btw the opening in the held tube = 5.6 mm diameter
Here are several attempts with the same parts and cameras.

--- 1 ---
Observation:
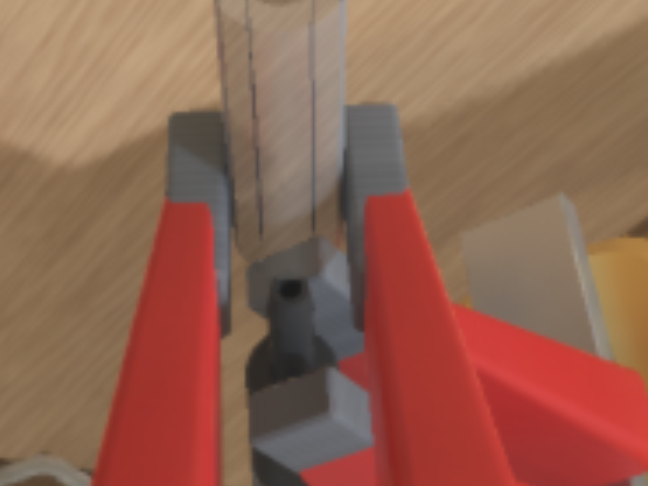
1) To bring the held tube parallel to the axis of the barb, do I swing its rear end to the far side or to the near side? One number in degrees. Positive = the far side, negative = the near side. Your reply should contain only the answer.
0
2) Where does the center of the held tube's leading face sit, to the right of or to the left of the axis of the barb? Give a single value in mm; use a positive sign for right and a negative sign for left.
0.0
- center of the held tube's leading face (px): (287, 229)

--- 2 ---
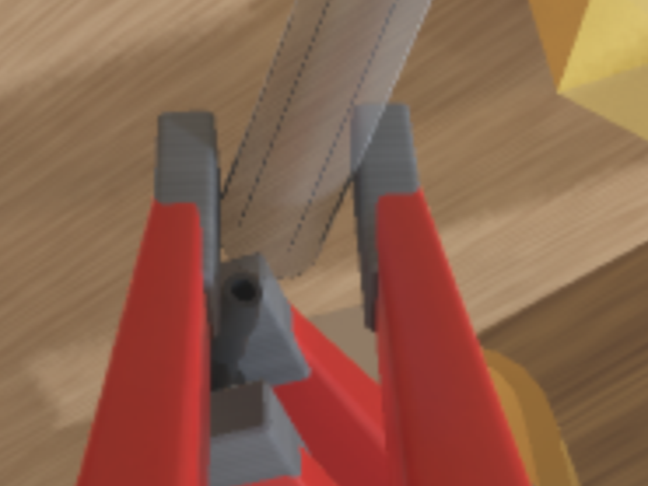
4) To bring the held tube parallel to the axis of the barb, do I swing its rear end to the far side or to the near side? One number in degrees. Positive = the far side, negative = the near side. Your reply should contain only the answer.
-5
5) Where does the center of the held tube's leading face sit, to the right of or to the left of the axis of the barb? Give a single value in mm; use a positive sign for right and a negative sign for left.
0.0
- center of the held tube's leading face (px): (265, 234)

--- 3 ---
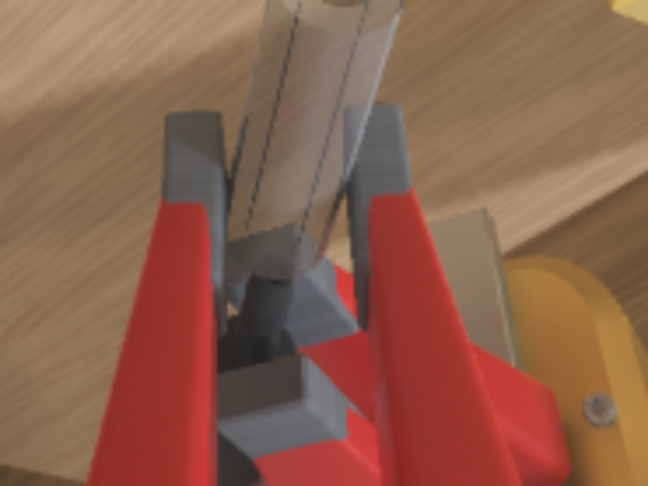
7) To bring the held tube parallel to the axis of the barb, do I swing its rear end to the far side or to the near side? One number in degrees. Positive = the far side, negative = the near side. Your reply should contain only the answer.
0
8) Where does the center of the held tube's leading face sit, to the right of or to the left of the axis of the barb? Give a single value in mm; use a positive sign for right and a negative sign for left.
-1.0
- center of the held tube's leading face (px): (274, 229)

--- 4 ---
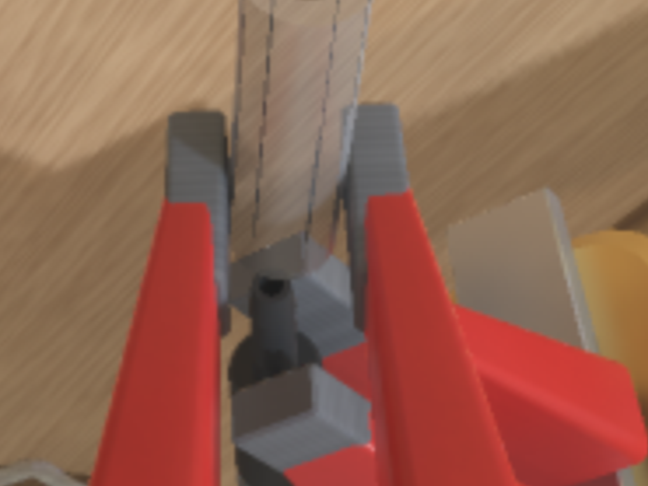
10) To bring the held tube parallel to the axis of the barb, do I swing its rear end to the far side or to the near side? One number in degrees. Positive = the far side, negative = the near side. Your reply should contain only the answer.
-1
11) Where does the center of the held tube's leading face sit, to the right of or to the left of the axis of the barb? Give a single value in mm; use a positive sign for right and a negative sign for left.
1.3
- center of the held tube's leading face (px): (281, 230)

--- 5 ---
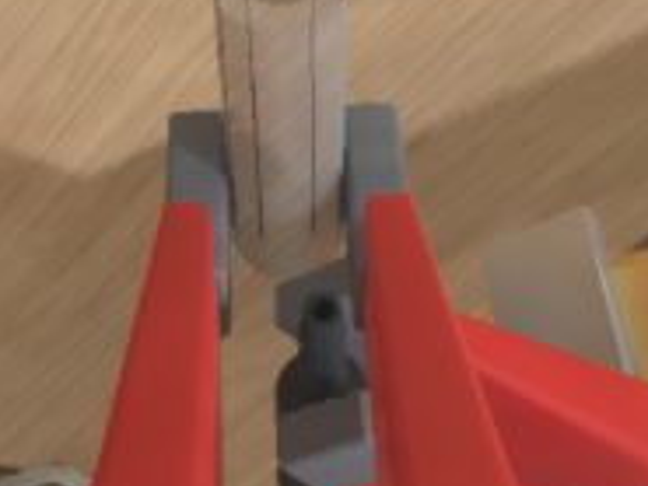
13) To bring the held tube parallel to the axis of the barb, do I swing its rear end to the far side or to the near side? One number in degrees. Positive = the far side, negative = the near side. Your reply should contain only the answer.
0
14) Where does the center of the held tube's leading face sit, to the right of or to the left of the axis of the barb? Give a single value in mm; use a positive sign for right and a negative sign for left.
-3.4
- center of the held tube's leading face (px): (287, 229)

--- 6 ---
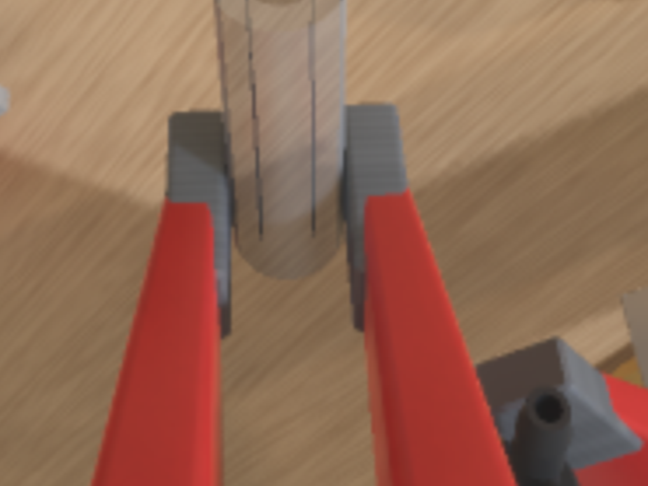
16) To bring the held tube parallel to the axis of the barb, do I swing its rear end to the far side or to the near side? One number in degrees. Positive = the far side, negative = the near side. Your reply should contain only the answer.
0
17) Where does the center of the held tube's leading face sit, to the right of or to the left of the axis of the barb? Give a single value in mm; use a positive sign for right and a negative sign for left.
-25.9
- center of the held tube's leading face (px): (287, 229)

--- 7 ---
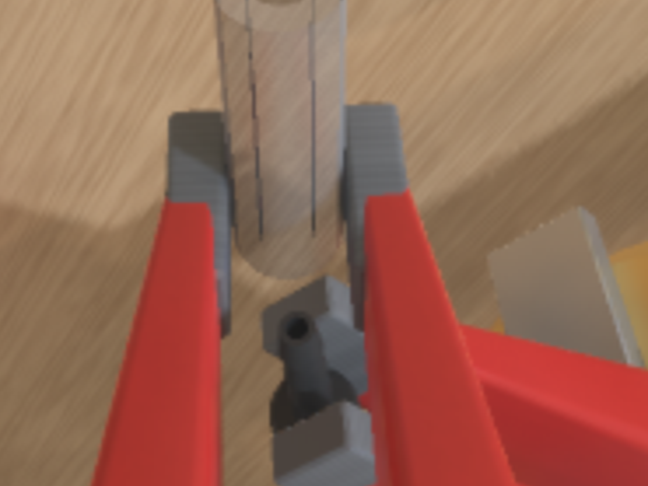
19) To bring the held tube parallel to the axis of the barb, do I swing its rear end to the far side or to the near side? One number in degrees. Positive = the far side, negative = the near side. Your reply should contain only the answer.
2
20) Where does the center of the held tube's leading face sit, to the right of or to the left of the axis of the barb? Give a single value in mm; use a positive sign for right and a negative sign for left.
1.2
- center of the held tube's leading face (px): (287, 229)

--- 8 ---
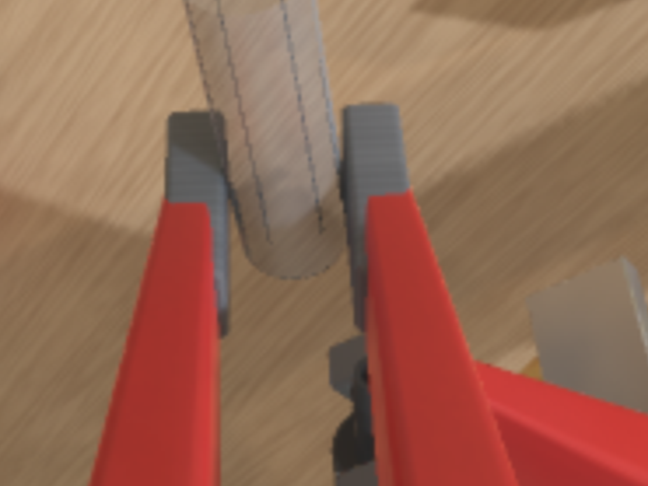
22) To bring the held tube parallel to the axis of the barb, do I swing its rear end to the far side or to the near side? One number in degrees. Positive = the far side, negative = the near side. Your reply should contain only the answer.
-2
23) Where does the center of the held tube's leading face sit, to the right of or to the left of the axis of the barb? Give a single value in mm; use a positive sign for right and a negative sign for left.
-6.8
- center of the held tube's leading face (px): (295, 231)
